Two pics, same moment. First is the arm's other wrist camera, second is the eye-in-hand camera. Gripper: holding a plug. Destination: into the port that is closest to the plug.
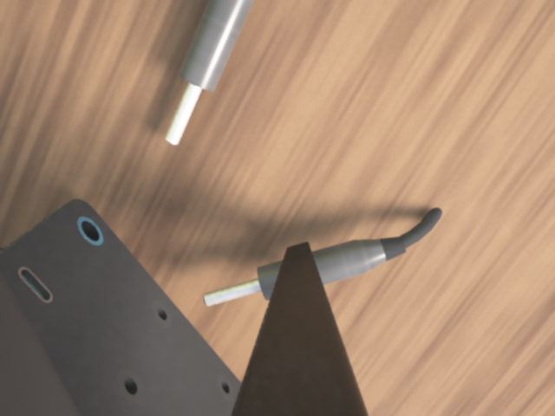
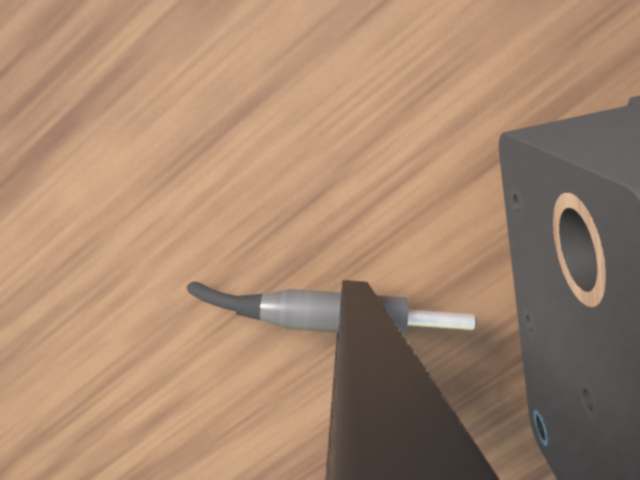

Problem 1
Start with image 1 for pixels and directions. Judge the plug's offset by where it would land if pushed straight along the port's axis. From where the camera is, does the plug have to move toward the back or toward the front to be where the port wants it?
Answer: front
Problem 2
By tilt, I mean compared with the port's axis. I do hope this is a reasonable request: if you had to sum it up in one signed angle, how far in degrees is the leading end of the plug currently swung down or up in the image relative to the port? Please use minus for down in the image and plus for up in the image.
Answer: +16°
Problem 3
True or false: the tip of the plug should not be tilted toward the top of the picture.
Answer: True
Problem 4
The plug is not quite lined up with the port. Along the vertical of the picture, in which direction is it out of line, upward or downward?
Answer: Downward
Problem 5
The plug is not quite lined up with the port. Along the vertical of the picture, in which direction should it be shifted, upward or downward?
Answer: Upward
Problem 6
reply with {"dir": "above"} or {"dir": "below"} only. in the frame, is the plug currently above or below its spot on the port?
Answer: {"dir": "below"}
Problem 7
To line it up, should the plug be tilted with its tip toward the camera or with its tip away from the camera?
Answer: Tilt it 6° with its tip away from the camera.
